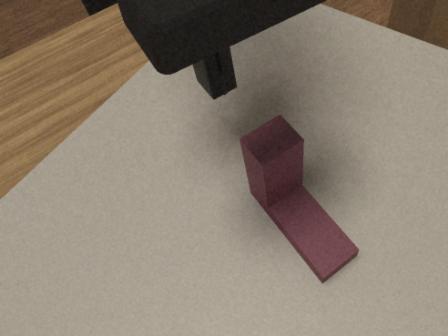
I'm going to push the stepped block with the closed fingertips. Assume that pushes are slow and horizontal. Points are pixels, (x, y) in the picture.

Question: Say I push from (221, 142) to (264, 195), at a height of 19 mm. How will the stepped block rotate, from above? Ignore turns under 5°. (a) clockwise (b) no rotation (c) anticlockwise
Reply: c

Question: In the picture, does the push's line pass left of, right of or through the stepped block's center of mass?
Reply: Left of it

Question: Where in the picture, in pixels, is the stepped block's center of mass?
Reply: (286, 190)

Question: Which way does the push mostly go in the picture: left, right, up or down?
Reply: down
